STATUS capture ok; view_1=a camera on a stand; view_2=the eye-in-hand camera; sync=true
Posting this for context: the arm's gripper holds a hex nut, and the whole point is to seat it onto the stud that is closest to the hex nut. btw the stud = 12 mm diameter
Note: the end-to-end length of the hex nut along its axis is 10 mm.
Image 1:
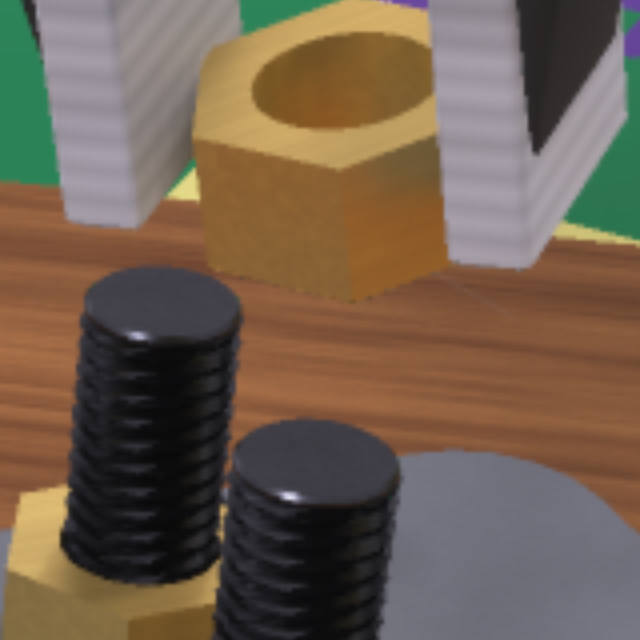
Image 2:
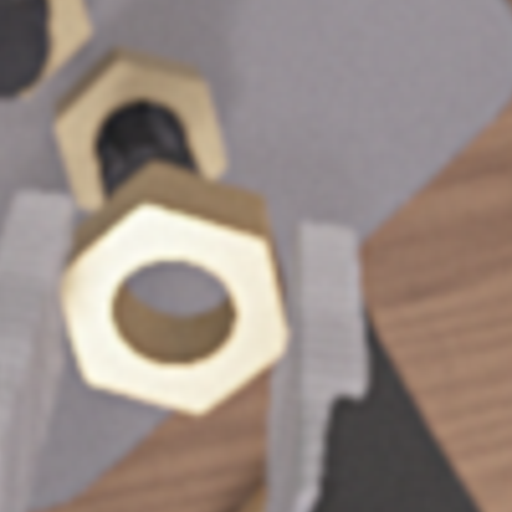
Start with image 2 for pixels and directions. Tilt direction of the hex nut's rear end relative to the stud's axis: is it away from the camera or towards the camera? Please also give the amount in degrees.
Away, 5°

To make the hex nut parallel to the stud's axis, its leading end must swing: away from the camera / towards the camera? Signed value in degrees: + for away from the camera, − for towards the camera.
+5

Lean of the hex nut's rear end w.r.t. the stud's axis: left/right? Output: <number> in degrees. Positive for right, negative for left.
-11

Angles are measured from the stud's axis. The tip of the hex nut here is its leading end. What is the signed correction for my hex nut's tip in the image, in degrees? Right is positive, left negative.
-11°
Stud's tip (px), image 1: (317, 457)
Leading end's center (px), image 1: (359, 215)
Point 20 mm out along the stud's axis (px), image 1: (348, 194)
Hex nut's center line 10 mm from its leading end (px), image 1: (346, 83)
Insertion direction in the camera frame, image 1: [0.00, 0.80, 0.59]
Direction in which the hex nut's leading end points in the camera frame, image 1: [0.19, 0.76, 0.62]
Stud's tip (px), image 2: (155, 198)
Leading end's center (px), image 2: (180, 260)
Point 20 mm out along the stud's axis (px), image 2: (172, 264)
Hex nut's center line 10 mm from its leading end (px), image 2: (173, 312)
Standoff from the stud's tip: 19 mm
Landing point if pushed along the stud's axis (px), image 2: (163, 199)
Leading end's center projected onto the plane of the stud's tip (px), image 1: (329, 461)

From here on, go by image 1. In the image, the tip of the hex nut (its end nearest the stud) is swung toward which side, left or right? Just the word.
right

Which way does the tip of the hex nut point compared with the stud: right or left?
Right
